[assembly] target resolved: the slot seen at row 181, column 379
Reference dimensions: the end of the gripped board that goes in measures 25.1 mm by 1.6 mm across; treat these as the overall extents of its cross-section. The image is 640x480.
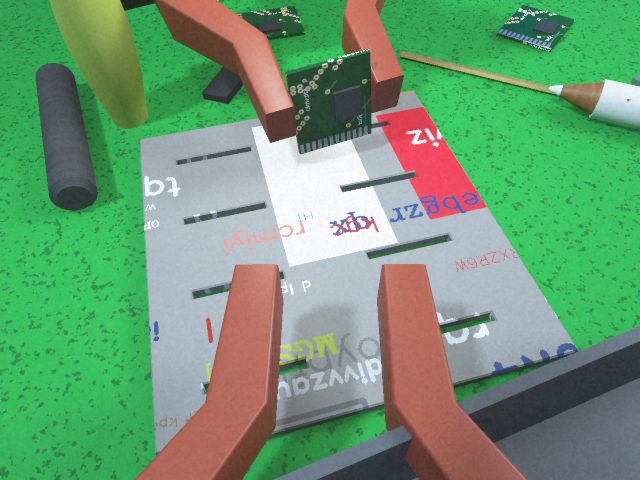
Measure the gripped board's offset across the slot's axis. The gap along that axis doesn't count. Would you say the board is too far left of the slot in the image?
Yes
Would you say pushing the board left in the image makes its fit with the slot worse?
Yes
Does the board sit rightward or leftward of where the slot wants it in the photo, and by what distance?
Leftward, 15.0 mm
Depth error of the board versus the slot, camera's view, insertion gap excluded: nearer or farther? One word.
farther
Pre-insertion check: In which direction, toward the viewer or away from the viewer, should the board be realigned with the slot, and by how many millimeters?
Toward the viewer, 9.3 mm
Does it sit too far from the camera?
Yes.
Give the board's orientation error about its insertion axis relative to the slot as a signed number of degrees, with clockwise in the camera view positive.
-4°
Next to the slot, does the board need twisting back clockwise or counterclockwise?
clockwise
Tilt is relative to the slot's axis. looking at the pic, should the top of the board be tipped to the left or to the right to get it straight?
right
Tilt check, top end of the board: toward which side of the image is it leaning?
Left
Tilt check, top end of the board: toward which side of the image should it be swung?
Right
